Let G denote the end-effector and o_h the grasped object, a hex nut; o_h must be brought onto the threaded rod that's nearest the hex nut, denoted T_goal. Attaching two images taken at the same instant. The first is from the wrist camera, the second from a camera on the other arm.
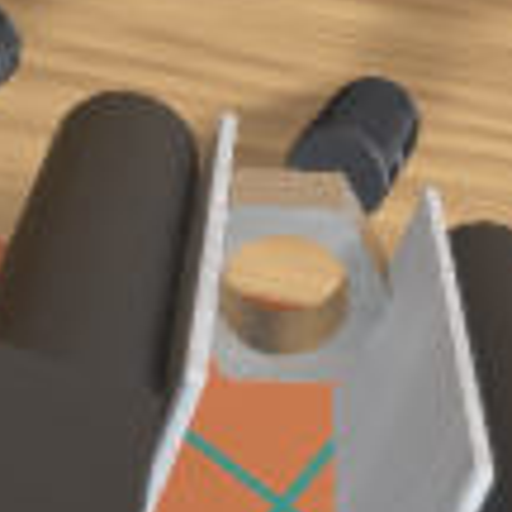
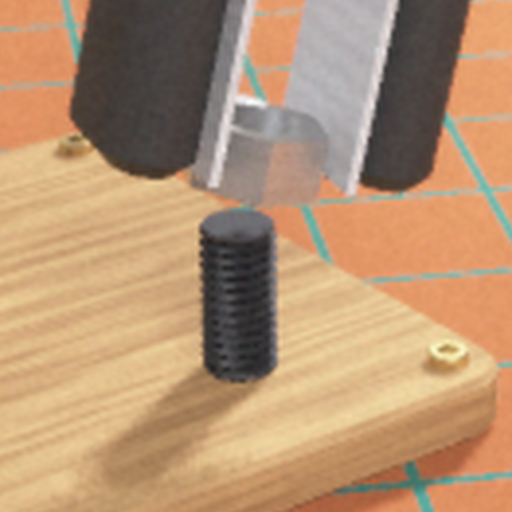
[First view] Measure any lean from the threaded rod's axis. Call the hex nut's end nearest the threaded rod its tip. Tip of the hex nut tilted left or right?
Left

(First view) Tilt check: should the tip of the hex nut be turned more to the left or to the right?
right

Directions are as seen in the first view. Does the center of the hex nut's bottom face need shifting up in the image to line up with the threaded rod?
Yes

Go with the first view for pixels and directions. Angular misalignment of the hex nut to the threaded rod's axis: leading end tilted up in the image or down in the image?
Up

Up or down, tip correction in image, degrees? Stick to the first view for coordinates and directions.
Down 4°
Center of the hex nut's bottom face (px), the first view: [284, 254]
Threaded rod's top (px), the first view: [334, 178]
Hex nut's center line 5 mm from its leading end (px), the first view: [283, 284]
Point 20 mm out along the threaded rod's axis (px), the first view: [268, 273]
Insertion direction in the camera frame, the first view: [0.21, -0.34, 0.92]
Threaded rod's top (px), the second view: [237, 223]
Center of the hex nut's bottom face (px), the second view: [246, 184]
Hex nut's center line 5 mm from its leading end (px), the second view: [256, 136]
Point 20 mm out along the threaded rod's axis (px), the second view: [233, 36]
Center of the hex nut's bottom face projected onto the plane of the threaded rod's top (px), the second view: [247, 241]
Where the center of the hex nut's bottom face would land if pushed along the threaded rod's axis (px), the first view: [303, 226]

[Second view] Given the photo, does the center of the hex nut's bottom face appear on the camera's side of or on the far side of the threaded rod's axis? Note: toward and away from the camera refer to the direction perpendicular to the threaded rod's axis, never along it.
Camera's side
